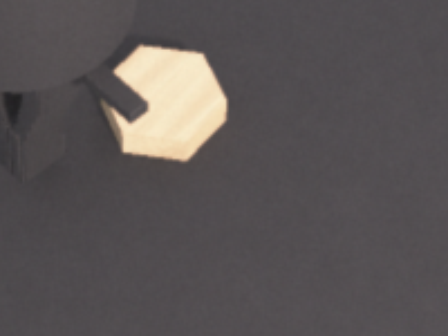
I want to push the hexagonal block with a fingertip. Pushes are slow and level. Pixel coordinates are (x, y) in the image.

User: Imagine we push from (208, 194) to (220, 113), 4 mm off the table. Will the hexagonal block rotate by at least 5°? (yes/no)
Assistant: yes
